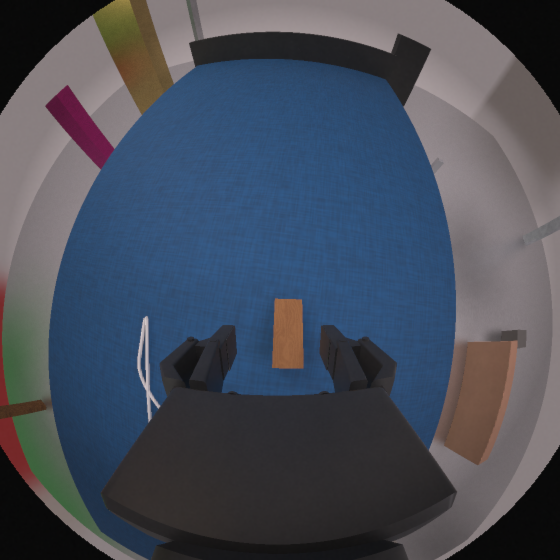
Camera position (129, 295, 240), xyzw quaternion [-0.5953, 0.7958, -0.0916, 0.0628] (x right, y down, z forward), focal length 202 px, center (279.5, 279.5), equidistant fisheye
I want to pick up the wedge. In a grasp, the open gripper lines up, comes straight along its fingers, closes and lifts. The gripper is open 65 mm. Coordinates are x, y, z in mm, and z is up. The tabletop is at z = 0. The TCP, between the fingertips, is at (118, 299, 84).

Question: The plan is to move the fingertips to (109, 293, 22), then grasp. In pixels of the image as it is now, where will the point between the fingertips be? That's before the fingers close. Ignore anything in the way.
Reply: (285, 342)

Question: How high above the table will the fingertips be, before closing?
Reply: 22 mm

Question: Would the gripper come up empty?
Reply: No.

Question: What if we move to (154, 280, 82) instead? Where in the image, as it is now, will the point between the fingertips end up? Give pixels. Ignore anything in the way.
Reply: (287, 289)

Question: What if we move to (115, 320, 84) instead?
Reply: (251, 350)

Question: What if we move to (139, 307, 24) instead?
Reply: (264, 319)

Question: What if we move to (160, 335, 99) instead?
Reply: (213, 297)
